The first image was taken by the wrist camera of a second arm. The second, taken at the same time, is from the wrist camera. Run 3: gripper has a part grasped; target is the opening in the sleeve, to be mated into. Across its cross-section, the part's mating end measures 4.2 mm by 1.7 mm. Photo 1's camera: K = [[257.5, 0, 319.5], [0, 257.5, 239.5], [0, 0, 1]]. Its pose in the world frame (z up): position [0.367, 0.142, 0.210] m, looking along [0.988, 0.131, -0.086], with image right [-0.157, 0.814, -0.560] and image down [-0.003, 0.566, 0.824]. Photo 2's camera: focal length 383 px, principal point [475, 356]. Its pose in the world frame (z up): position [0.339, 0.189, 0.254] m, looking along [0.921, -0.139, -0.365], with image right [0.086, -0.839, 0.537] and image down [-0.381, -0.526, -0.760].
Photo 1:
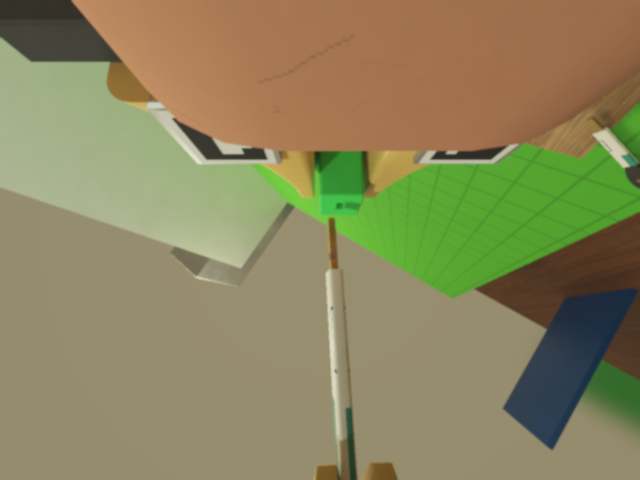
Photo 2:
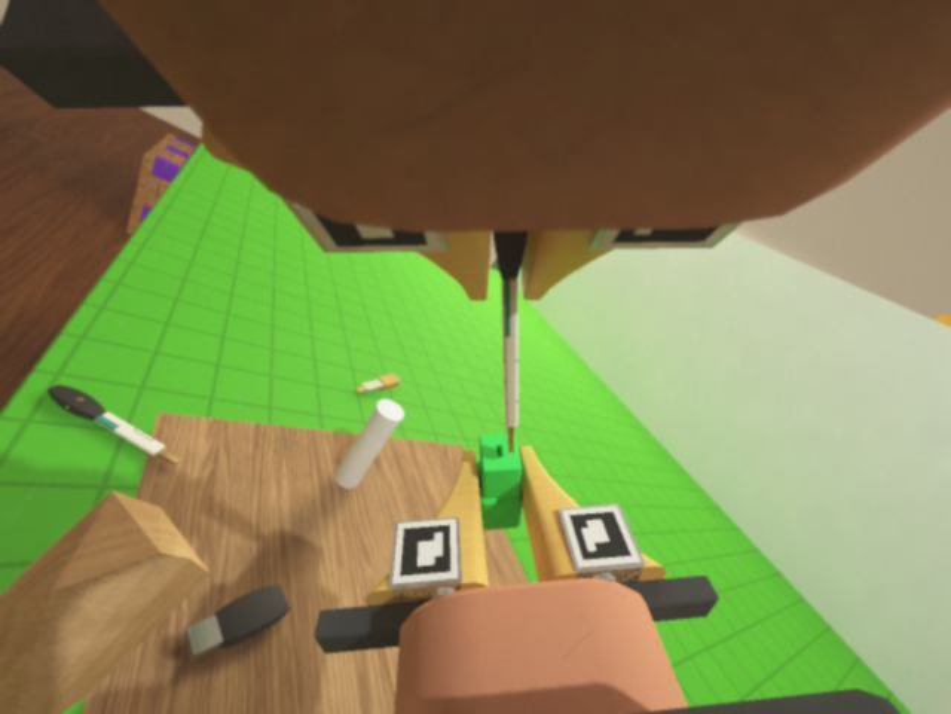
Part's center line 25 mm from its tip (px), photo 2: [510, 383]
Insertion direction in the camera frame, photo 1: [0.00, -0.97, 0.26]

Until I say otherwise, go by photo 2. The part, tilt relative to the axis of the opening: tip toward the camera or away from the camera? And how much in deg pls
0°

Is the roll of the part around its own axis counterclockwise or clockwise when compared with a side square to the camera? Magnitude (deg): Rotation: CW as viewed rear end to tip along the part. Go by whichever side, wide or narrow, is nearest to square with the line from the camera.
Can't tell exactly from this view: somewhere between 2° clockwise and 30° counterclockwise. A closer look or another angle would help.

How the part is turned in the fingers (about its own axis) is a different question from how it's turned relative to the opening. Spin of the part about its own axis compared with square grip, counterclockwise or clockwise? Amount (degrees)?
Can't tell exactly from this view: probably between 26° clockwise and 6° counterclockwise. A closer look or another angle would help.
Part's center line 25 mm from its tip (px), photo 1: [336, 320]

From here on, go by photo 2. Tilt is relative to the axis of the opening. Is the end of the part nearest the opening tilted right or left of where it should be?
right

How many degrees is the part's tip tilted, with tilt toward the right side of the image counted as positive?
3°
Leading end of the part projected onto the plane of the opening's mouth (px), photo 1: [330, 201]
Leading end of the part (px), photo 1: [330, 219]

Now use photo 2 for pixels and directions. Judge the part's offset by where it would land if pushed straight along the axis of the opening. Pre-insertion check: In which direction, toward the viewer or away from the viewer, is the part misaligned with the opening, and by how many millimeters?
Toward the viewer, 2.6 mm
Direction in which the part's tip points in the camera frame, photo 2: [0.06, 0.80, 0.60]
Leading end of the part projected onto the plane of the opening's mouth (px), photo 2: [510, 458]
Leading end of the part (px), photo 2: [510, 447]
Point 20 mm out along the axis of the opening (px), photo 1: [341, 278]

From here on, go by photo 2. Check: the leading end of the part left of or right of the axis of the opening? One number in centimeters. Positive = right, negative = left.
0.34

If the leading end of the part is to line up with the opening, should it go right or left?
Left
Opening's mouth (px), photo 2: [499, 450]

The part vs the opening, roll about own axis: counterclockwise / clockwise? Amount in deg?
Unclear from this view: somewhere between 19° clockwise and 14° counterclockwise. A closer look or another angle would help.
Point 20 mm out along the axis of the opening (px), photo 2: [501, 404]
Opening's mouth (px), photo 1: [340, 206]

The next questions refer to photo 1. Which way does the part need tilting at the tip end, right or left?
Right

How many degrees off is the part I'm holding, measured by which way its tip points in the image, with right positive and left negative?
-3°
